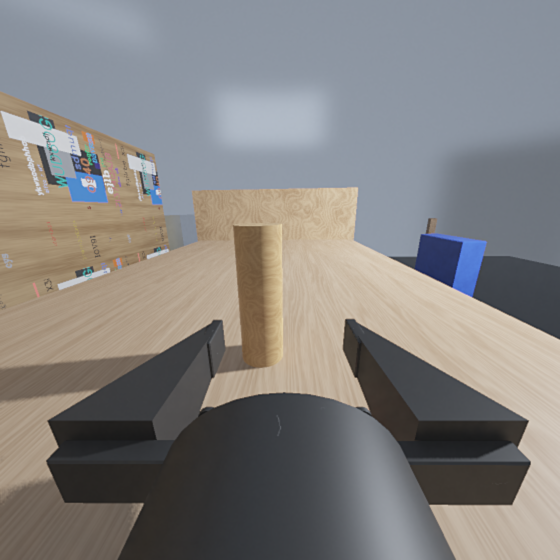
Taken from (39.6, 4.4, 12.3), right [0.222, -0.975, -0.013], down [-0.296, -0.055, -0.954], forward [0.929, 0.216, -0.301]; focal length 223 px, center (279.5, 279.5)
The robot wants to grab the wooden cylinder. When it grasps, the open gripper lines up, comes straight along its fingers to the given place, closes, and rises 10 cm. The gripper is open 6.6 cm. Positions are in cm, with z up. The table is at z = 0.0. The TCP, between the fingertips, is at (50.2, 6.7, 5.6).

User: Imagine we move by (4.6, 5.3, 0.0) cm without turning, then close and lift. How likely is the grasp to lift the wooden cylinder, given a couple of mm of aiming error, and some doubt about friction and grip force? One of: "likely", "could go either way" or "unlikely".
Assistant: unlikely

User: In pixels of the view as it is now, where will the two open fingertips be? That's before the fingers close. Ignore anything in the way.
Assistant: (190, 298) and (272, 297)

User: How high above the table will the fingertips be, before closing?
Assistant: 5.6 cm

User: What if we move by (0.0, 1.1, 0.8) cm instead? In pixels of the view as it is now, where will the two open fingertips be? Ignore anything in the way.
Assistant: (205, 320) and (324, 319)

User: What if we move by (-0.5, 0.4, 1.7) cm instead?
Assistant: (208, 309) and (337, 308)
